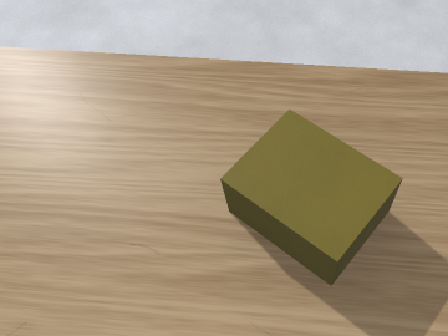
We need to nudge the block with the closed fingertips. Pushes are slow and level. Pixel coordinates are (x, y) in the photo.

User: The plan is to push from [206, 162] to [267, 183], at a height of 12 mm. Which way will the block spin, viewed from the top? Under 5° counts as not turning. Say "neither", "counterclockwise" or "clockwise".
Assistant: neither
